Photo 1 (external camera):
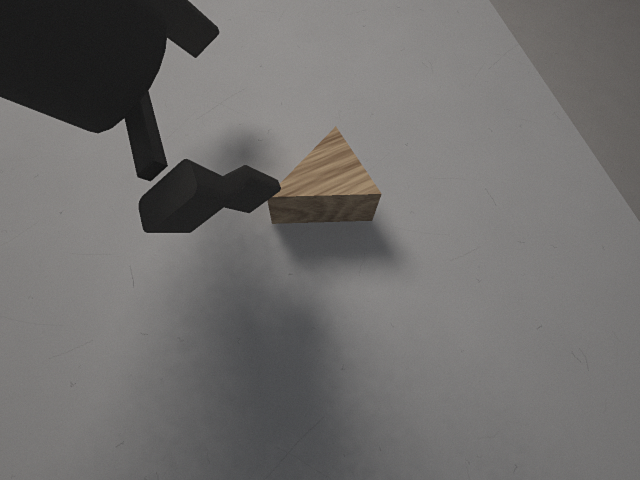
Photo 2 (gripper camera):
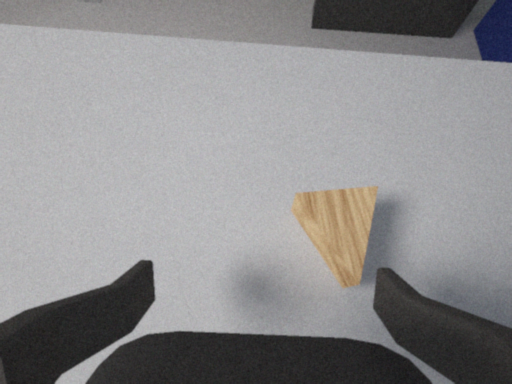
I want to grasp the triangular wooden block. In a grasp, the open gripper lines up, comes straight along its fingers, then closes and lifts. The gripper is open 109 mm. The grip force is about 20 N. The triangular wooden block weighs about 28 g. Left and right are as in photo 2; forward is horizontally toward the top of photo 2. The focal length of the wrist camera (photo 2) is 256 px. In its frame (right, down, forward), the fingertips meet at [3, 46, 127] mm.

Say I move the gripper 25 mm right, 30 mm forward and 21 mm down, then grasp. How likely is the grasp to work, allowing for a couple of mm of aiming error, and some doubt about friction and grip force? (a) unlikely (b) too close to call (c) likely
b
